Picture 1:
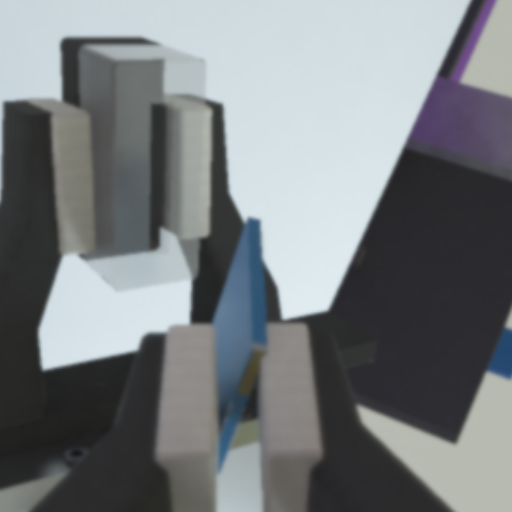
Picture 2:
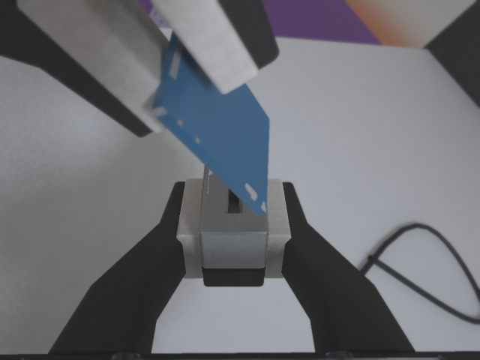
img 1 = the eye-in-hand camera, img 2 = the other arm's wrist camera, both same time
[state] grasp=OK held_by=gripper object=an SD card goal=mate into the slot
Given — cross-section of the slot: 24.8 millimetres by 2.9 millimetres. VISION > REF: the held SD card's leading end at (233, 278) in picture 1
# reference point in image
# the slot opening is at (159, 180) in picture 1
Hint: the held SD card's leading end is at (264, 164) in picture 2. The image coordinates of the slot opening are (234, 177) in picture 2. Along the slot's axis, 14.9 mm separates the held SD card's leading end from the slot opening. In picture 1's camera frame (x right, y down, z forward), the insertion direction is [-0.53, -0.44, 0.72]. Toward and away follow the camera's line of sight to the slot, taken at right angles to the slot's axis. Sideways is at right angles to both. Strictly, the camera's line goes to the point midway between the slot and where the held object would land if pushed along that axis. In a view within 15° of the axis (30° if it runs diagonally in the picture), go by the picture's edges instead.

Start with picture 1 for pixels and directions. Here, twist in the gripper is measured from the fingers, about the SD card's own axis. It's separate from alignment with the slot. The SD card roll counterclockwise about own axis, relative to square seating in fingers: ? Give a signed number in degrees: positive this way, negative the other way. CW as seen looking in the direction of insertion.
-16

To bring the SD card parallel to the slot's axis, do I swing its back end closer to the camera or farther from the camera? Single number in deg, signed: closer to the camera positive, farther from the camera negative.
-18

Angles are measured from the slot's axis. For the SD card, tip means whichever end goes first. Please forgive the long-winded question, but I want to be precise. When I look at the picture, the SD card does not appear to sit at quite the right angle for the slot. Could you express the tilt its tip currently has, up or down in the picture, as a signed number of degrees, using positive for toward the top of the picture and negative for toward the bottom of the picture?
+27°

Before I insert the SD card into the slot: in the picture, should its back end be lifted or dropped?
Lifted

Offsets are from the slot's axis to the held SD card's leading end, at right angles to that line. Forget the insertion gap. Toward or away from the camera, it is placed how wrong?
Too far away from the camera

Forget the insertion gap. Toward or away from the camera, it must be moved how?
Toward the camera

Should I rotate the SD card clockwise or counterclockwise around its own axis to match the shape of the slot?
counterclockwise

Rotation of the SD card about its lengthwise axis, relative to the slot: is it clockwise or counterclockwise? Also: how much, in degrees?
clockwise, 8°
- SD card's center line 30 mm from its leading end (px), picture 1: (234, 405)
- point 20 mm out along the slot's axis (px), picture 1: (219, 218)
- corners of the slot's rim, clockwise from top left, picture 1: (153, 104), (169, 103), (165, 249), (150, 251)
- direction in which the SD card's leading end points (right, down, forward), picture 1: [-0.03, -0.65, 0.76]
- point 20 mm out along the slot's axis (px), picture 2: (234, 111)
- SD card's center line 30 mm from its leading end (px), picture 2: (179, 58)
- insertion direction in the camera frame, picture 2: [-0.02, 0.73, 0.68]
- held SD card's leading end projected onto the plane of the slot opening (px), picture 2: (260, 212)
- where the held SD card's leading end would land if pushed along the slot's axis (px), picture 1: (190, 247)
